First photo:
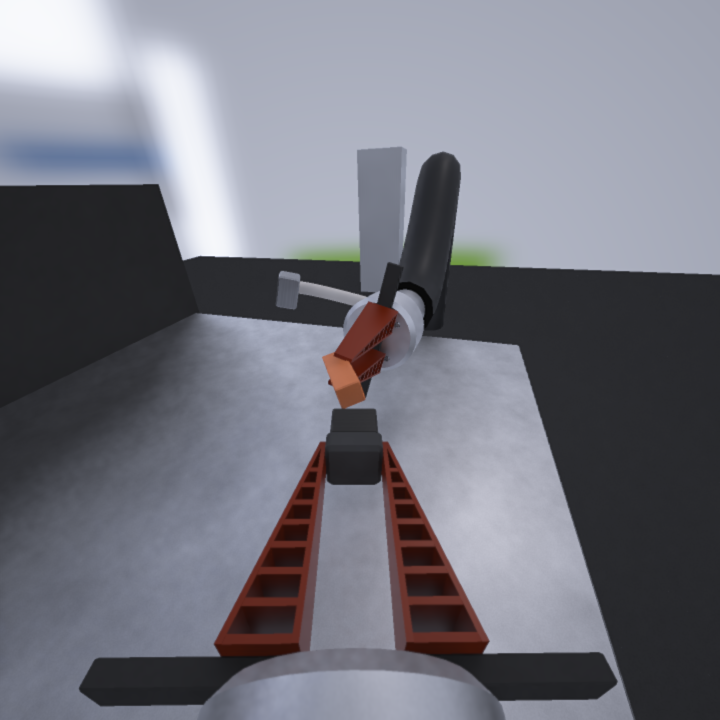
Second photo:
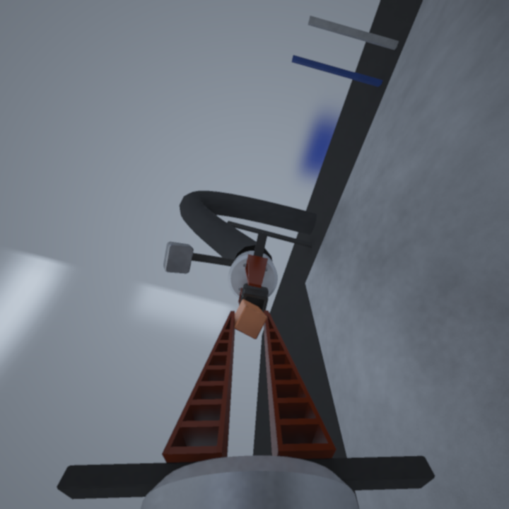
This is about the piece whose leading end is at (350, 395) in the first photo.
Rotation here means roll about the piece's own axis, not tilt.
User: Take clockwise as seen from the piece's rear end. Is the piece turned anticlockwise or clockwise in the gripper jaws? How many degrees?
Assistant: Clockwise, 28 deg

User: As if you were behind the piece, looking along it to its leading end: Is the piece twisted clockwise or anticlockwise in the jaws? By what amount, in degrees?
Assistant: Clockwise, 28 deg

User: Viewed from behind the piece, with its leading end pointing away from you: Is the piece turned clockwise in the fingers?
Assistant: Yes

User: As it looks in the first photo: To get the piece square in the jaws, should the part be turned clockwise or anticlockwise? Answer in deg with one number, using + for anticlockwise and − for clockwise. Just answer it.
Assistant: -28
